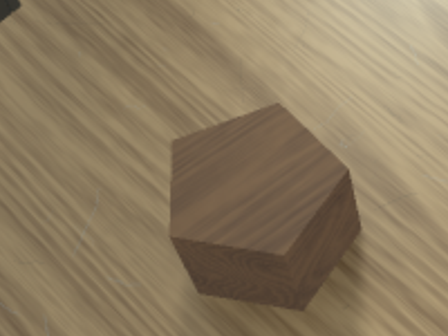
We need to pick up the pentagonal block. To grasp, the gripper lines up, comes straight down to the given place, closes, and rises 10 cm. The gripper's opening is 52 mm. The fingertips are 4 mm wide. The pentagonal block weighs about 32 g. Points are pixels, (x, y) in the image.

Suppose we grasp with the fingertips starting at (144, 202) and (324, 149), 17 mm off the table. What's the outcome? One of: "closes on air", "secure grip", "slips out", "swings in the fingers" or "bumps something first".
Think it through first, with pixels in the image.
Way in: clear.
The fingers overlap it by 15 mm from their tips.
Width at the pads: 36 mm
Once gripped, the pads press on it about 20° from head-on.
Weight: about 32 g
Center of mass: (262, 210), 13 mm horizontally from the middle of where it's gripped
The pads can hold that.
Answer: secure grip
